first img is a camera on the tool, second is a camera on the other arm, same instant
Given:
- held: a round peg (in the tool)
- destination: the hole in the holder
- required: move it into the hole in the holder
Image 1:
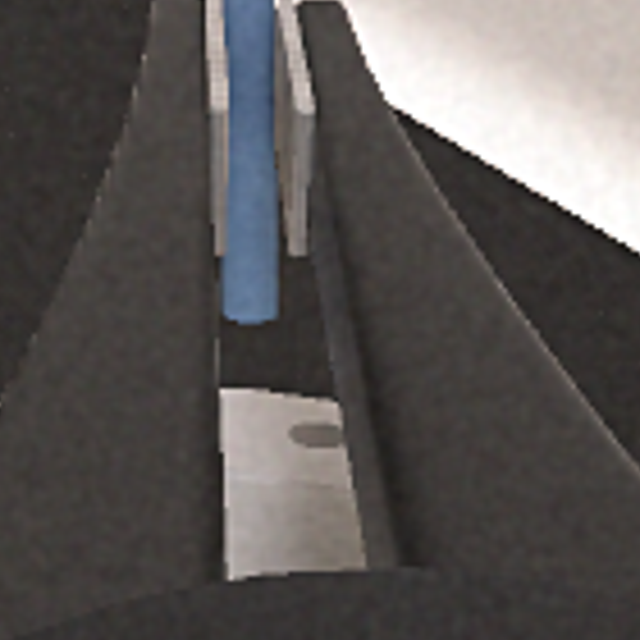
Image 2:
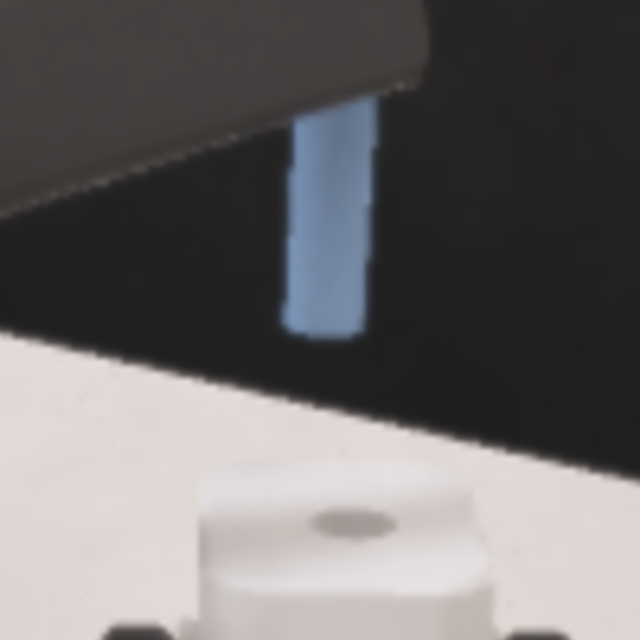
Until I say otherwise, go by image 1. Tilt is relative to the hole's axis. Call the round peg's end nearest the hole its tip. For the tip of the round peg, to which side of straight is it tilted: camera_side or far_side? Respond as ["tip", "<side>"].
["tip", "camera_side"]

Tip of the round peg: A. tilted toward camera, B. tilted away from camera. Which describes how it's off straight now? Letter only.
A

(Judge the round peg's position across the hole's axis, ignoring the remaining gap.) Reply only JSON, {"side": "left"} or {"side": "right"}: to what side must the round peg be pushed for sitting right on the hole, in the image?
{"side": "right"}

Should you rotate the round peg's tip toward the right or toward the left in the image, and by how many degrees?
Toward the left, 2°

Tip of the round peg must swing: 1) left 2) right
1

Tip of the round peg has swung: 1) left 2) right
2
